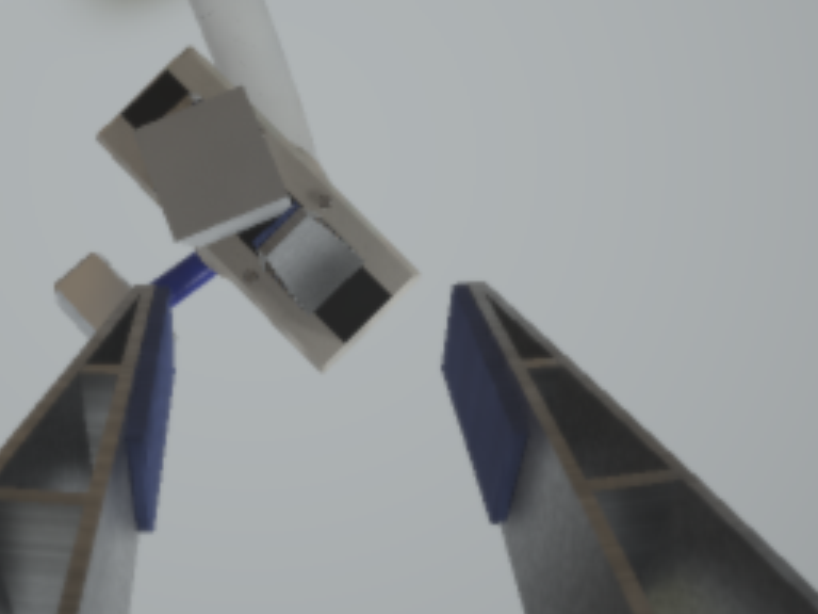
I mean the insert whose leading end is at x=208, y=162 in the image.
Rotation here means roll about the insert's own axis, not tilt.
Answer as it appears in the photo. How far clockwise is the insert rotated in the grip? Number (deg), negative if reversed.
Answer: 22

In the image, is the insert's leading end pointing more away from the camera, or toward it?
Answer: Toward
